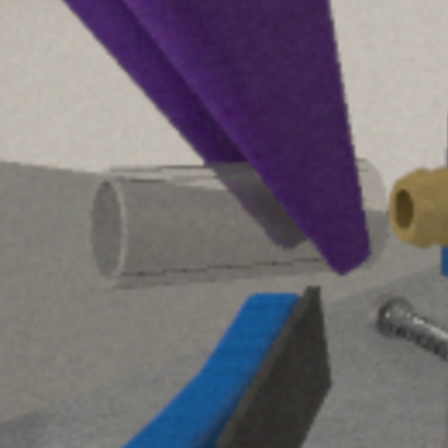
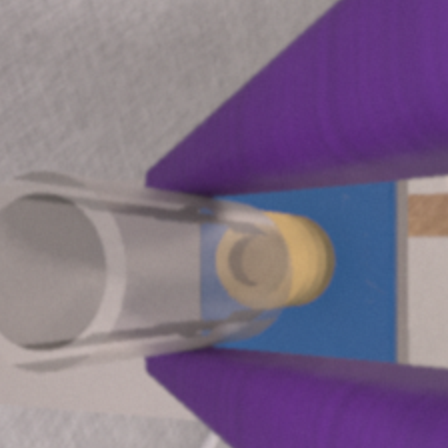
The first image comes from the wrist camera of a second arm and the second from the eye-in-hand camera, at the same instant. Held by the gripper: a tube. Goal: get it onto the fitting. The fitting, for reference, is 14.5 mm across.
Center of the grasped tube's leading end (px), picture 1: (364, 213)
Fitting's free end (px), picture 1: (403, 209)
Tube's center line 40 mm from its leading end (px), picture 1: (131, 227)
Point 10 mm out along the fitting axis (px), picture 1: (351, 212)
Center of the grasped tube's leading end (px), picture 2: (227, 272)
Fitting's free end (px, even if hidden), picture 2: (251, 260)
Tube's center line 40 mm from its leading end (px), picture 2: (62, 272)
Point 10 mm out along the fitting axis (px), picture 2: (222, 260)
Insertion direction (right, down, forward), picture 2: [0.46, -0.01, 0.89]
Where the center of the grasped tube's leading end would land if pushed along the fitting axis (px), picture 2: (251, 271)
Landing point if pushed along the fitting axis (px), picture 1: (407, 210)

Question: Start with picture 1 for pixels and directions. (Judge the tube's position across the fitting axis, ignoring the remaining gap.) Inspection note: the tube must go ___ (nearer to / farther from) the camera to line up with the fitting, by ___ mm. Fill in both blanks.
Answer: Farther from, 2 mm

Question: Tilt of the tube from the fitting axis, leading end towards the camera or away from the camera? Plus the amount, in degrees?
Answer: 0°
